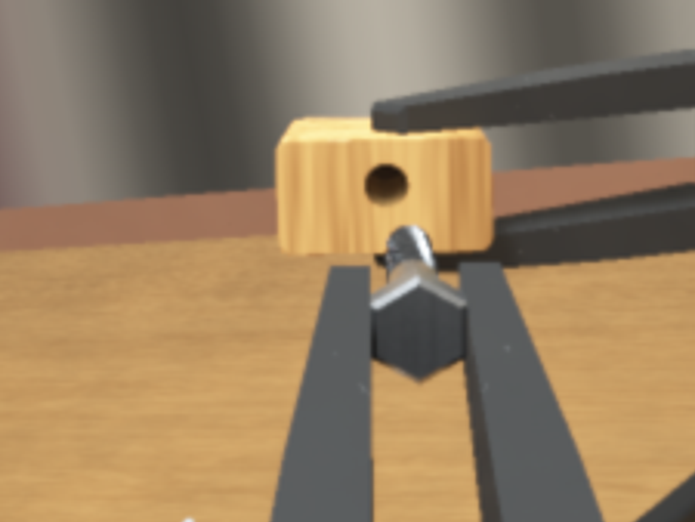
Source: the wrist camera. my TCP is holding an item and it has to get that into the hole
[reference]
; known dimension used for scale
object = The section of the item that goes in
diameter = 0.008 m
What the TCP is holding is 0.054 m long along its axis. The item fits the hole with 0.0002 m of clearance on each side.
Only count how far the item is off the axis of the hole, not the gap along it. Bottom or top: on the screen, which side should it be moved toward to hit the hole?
top
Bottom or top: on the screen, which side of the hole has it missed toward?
bottom
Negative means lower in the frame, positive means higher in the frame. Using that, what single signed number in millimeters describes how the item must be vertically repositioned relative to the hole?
+6.7 mm
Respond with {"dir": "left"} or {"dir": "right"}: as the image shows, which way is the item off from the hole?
{"dir": "right"}
